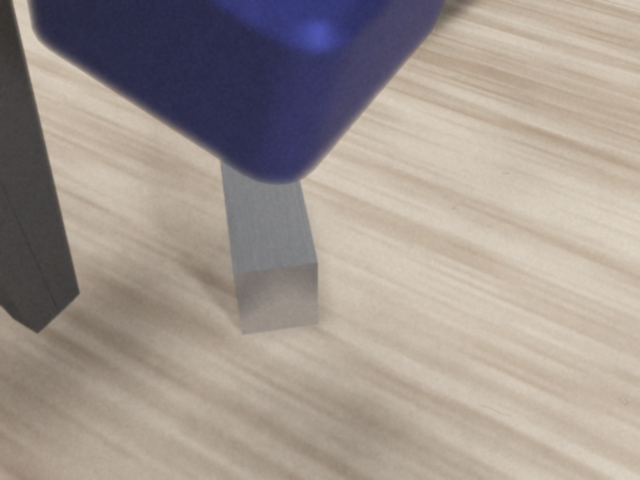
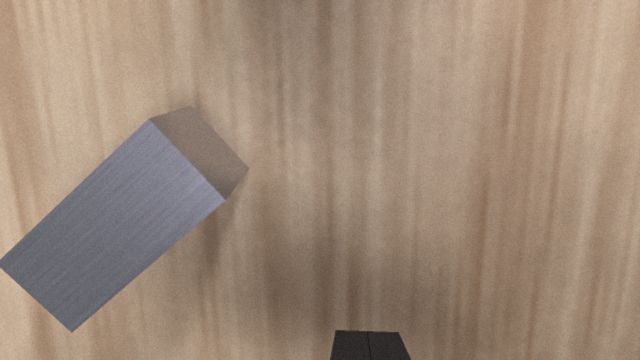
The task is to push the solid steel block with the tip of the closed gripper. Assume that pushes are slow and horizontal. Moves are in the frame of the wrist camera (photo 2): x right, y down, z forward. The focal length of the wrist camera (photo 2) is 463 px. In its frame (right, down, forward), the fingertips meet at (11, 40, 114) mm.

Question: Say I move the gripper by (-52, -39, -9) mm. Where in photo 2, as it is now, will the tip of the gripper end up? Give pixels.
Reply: (141, 186)

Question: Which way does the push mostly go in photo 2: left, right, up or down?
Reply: left

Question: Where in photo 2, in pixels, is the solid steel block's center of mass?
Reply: (135, 211)

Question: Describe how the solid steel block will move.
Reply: It slides, and turns counterclockwise by about 40° (seen from above).

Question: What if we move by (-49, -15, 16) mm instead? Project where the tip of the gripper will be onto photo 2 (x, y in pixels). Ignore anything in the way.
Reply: (184, 269)
